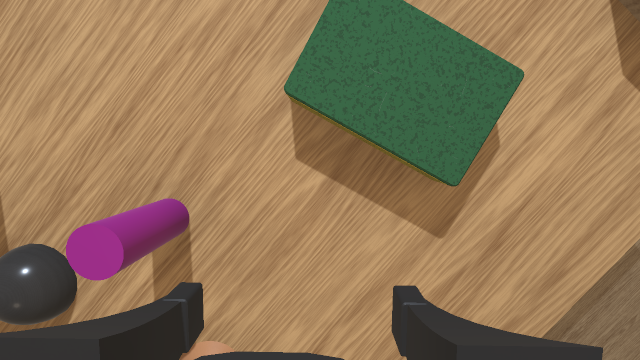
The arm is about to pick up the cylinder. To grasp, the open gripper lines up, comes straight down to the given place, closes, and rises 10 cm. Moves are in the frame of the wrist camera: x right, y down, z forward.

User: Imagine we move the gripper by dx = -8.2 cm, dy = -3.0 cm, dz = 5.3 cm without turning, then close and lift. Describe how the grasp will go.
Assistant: It's held firmly, and lifts cleanly.

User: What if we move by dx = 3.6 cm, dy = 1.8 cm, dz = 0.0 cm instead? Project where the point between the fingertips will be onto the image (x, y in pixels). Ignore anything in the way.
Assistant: [388, 352]

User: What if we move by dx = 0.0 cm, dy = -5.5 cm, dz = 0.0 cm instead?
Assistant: [297, 166]
